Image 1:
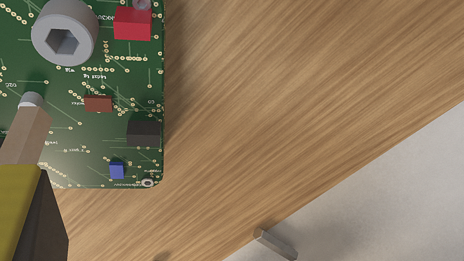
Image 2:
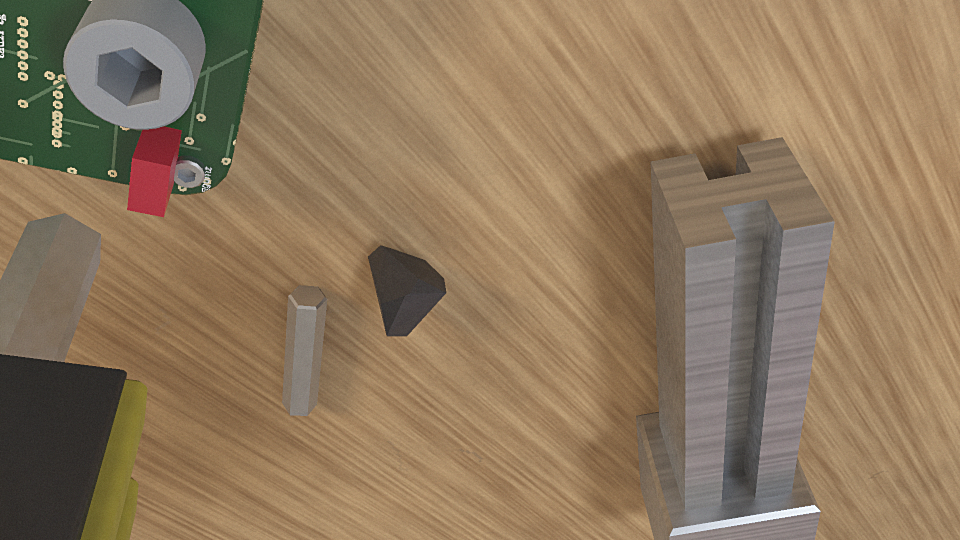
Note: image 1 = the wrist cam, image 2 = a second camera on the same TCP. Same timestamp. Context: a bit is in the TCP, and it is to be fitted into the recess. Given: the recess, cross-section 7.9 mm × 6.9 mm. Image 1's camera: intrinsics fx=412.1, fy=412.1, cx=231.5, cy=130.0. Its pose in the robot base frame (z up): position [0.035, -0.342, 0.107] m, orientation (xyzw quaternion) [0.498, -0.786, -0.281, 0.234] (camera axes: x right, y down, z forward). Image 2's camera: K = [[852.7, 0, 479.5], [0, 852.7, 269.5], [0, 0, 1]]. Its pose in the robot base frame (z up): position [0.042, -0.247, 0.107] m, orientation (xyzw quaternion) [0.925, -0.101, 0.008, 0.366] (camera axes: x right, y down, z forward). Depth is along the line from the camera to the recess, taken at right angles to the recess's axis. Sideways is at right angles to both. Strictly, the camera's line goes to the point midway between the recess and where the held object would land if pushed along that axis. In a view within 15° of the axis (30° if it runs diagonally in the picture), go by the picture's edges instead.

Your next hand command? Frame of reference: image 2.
It's lined up and straight, so push it straight in.
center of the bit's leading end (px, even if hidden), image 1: (34, 117)
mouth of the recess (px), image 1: (62, 42)
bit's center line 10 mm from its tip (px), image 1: (19, 154)
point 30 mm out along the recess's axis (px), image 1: (28, 125)
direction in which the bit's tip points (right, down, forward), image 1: [-0.09, -0.68, 0.73]
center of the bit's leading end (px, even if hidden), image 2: (66, 239)
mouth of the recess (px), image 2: (129, 79)
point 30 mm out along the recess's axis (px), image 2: (58, 249)
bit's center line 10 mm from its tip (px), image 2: (34, 316)
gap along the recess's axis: 0.028 m
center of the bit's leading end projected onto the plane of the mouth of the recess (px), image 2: (130, 83)
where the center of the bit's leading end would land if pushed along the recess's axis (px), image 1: (64, 41)

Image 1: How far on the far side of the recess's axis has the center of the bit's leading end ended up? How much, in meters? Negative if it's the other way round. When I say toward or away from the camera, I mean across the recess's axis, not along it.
0.000

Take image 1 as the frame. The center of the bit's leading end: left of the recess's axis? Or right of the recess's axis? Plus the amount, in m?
0.000 m
